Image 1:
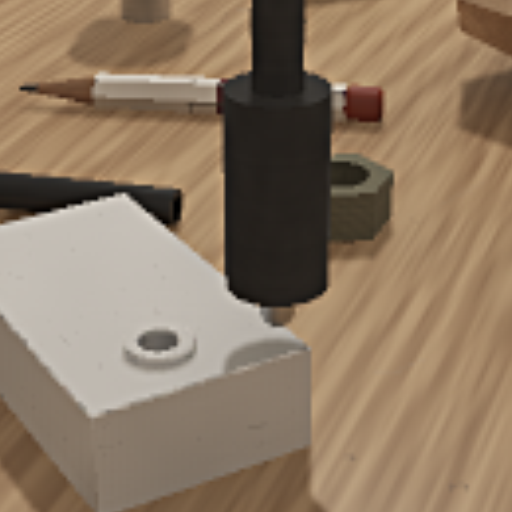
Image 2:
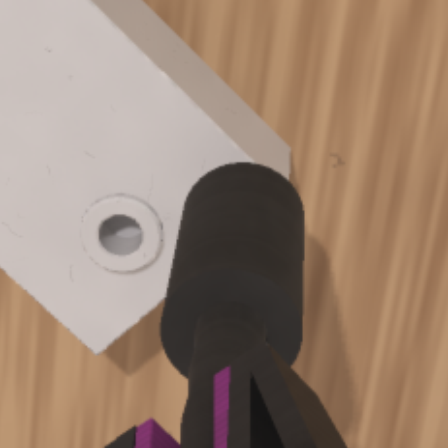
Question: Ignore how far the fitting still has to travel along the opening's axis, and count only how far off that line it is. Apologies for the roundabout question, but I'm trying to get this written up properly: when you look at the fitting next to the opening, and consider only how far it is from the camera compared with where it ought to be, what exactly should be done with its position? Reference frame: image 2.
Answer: Move it farther from the camera
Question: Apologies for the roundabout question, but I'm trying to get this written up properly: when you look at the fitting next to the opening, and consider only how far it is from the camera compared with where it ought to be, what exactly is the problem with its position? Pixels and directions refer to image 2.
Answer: It's too close to the camera
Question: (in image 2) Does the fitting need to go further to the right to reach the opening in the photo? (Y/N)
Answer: N
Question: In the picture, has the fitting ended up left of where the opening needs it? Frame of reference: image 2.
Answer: No
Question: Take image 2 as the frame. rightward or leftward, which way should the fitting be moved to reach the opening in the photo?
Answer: leftward
